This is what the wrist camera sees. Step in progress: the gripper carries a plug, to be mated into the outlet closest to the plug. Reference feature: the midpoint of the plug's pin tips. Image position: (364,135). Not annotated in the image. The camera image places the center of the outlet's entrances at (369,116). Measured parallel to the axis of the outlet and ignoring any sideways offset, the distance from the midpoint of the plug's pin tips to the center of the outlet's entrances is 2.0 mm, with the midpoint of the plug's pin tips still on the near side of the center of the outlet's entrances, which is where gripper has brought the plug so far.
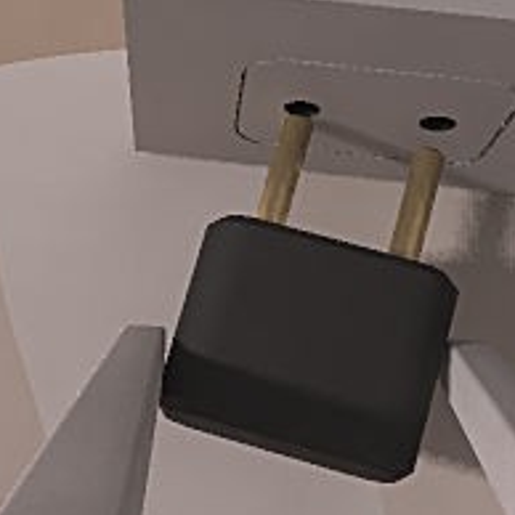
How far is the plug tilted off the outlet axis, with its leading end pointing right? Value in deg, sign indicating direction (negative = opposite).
9
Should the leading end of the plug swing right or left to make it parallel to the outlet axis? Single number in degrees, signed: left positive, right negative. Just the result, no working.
9
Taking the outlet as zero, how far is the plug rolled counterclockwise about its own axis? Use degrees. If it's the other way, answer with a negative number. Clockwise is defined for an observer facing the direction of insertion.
2
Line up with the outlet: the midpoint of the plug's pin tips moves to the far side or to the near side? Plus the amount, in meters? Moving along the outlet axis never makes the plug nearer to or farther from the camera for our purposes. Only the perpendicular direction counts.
0.0023 m to the near side
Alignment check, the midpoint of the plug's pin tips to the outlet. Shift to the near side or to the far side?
near side
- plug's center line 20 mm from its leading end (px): (328,266)
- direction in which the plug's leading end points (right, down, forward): [0.29, -0.94, 0.19]
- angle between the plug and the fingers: 61 degrees
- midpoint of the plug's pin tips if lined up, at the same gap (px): (368,129)
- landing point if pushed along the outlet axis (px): (366,122)
